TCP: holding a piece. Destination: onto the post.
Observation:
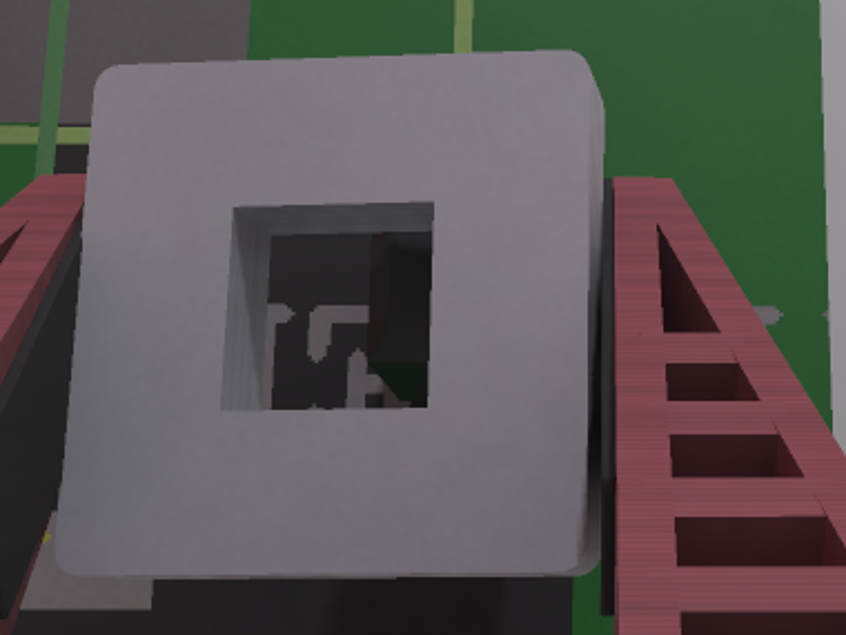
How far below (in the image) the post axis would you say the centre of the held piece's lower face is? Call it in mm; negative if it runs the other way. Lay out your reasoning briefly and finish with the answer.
Lower end at (360, 327), post at (446, 279)
Gap along the axis ≈ 7.3 mm
Pushed straight on, it lands at (372, 342)
Its miss has a component of 63.3 px toward the bottom of the picture
Scale that way ≈ 11.41 px/mm
Offset = 63.3 / 11.41 = 5.5 mm
So: 5.5
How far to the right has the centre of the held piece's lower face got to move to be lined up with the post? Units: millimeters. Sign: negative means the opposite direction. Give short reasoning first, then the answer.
Lower end at (360, 327), post at (446, 279)
Gap along the axis ≈ 7.3 mm
Pushed straight on, it lands at (372, 342)
Its miss has a component of 71.6 px to the left
Scale that way ≈ 11.61 px/mm
Offset = 71.6 / 11.61 = 6.2 mm
So: 6.2
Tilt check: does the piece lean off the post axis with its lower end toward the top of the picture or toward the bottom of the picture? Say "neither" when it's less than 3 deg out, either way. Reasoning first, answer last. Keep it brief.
Lower end at (360, 327)
10 mm back along its center line: (326, 304)
If it were straight, that would be at (342, 304)
The difference has a component of 0.4 px toward the top of the picture
At about 12.98 px/mm, that's 0.4 / 12.98 = 0.0 mm
Its upper end leans asin(0.0 / 10) = 0° that way
So: neither
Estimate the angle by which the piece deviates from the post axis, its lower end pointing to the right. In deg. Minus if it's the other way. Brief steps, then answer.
Lower end at (360, 327)
10 mm back along its center line: (326, 304)
If it were straight, that would be at (342, 304)
The difference has a component of 16.4 px to the left
At about 13.24 px/mm, that's 16.4 / 13.24 = 1.2 mm
Its upper end leans asin(1.2 / 10) = 7° that way, so its lower end points to the right
So: 7
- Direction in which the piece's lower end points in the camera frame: [0.09, 0.25, 0.96]
